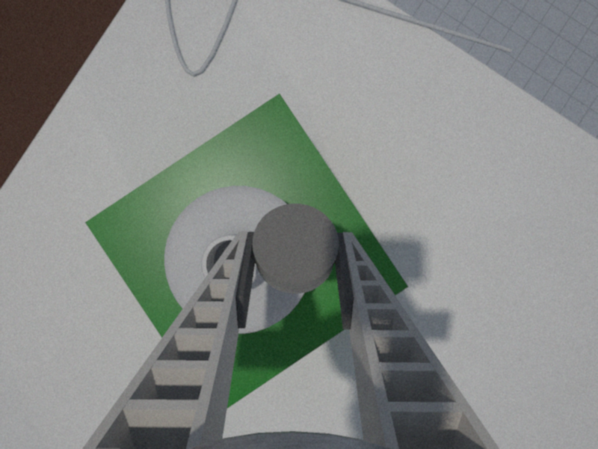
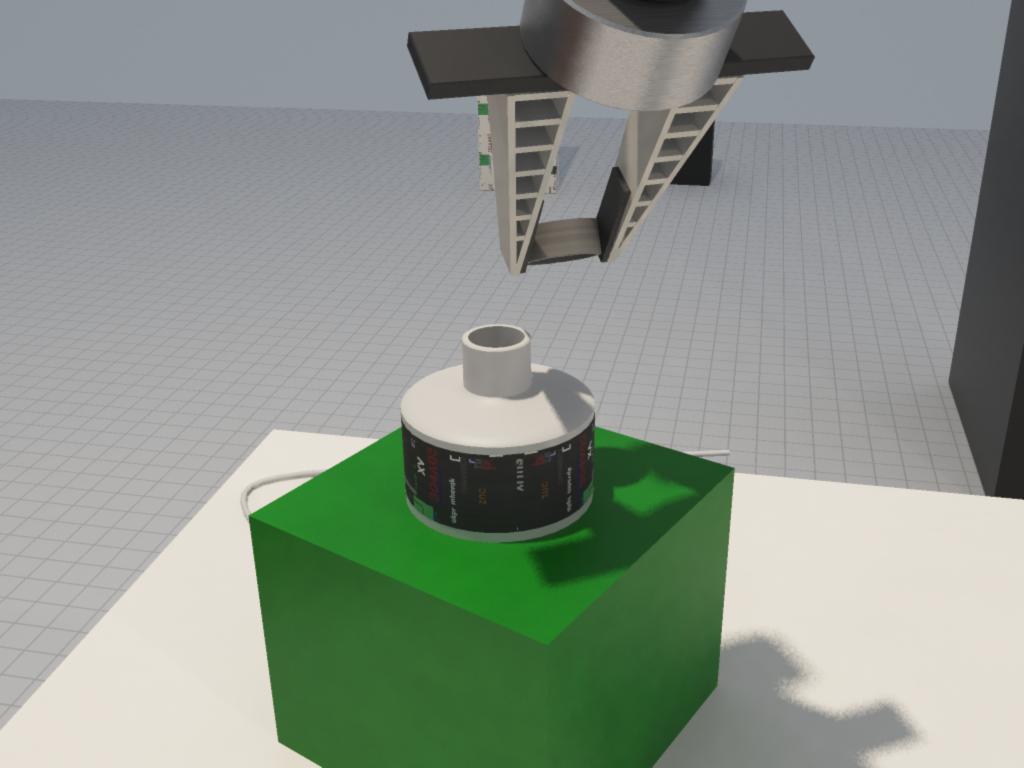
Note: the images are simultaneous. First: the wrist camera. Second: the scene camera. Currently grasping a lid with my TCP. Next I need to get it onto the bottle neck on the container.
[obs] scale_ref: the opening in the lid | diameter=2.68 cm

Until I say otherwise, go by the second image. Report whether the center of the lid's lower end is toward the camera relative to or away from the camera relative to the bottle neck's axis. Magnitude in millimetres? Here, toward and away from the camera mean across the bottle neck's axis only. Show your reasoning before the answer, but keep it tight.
Leading end at [560, 259], bottle neck at [496, 336]
Gap along the axis ≈ 24.6 mm
Pushed straight on, it lands at [560, 320]
Its miss has a component of 15.5 px away from the camera
Scale that way ≈ 1.0 px/mm
Offset = 15.5 / 1.0 = 15.5 mm
Answer: Away, 15.5 mm
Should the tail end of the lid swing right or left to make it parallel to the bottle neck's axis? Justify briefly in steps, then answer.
Leading end at [560, 259]
10 mm back along its center line: [557, 232]
If it were straight, that would be at [561, 233]
The difference has a component of 3.3 px left
At about 2.69 px/mm, that's 3.3 / 2.69 = 1.2 mm
Its tail end leans asin(1.2 / 10) = 7° that way, so its leading end points right
Answer: Right
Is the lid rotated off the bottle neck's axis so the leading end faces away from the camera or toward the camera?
Toward
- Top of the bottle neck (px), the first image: [230, 264]
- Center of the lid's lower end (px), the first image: [294, 254]
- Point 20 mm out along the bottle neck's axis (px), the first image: [222, 268]
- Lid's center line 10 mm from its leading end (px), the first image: [295, 245]
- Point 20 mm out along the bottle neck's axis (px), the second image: [495, 285]
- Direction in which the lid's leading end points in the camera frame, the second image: [0.13, 0.99, 0.02]
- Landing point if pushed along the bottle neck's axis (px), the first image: [294, 251]
